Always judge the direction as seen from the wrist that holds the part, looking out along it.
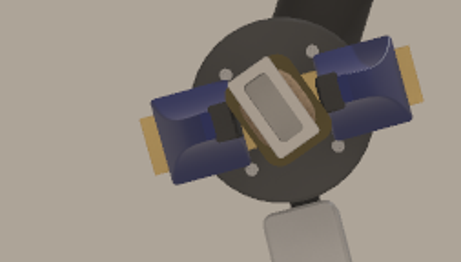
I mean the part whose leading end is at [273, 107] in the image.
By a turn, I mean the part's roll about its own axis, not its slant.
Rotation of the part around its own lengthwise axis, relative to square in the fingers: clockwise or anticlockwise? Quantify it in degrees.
19.9 deg clockwise
